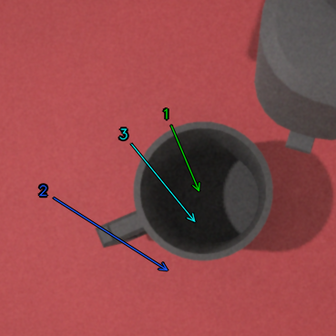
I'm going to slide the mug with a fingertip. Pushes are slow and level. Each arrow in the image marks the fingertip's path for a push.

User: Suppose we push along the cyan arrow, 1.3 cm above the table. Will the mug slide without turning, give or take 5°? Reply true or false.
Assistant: false
